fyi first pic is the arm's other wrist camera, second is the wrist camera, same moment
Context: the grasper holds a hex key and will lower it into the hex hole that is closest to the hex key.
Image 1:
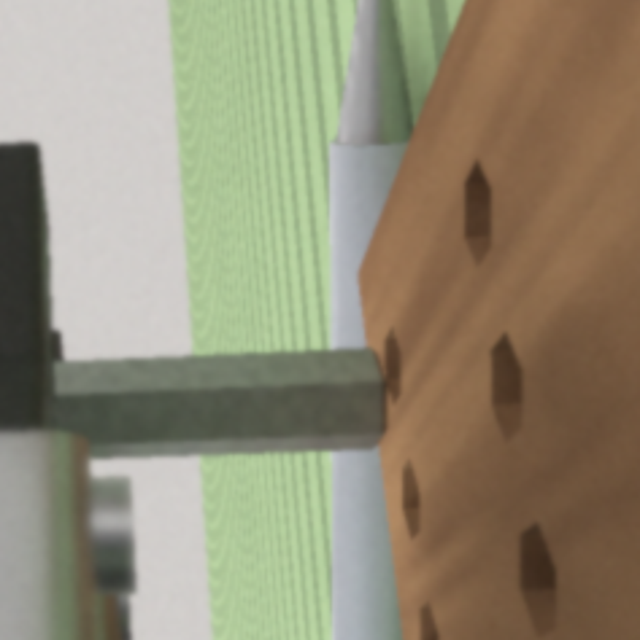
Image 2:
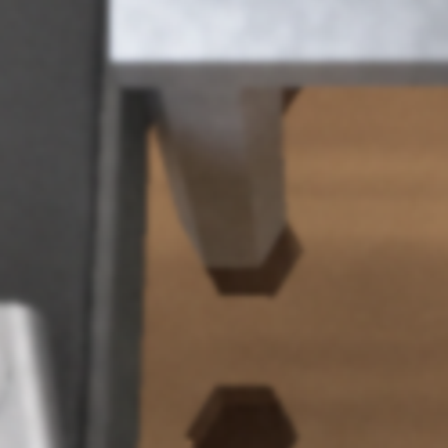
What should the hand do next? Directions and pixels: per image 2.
Shift the hex key 0.6 mm to the right. Then push it straight in.
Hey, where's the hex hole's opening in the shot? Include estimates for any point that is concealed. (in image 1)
(505,387)
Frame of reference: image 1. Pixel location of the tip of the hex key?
(378,398)
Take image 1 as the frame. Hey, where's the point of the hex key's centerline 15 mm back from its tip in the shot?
(149,407)
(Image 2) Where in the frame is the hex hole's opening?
(249,249)
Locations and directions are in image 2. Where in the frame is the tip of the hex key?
(233,222)
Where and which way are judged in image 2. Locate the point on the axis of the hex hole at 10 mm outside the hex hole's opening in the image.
(240,211)
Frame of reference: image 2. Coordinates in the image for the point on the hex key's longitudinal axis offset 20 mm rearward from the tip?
(217,127)
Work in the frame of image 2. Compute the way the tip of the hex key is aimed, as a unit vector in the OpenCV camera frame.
[0.00, 0.37, 0.93]
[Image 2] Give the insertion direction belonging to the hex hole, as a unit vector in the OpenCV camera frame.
[0.02, 0.36, 0.93]
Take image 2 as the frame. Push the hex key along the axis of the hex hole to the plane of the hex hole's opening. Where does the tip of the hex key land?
(240,251)
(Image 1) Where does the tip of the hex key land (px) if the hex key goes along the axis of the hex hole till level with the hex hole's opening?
(503,392)
